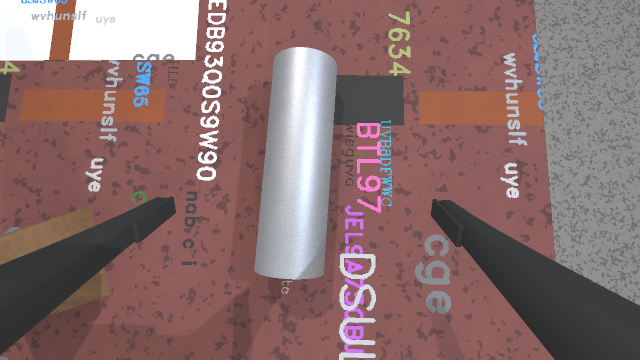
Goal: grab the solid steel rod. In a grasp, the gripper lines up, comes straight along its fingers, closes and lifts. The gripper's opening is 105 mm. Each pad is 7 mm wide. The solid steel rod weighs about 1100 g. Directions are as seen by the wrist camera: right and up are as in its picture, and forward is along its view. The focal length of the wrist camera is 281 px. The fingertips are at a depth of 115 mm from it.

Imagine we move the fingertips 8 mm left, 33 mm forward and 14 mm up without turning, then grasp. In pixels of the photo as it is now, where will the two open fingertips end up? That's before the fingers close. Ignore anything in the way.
(192, 172) and (391, 174)

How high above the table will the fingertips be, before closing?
37 mm

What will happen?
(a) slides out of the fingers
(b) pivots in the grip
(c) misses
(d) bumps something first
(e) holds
a

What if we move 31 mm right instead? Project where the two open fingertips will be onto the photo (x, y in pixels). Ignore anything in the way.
(251, 204) and (508, 207)

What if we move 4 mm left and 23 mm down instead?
(166, 259) and (422, 263)

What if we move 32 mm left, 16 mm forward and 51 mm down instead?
(124, 310) and (348, 315)

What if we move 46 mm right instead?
(285, 204) and (543, 207)

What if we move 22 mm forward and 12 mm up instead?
(197, 176) and (412, 177)

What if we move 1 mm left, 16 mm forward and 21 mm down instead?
(191, 245) and (416, 248)

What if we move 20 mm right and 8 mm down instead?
(223, 224) and (480, 227)

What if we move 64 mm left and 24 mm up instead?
(21, 147) and (274, 148)
